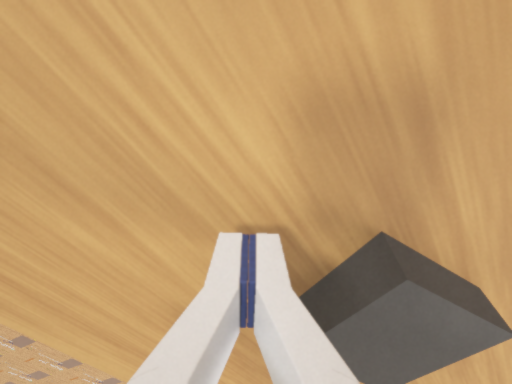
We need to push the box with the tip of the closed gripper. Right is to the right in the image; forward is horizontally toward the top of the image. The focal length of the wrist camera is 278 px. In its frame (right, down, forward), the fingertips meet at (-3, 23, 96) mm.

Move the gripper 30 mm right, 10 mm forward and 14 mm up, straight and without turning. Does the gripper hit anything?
No

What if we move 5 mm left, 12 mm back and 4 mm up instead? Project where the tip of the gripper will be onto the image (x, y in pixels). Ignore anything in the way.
(234, 289)
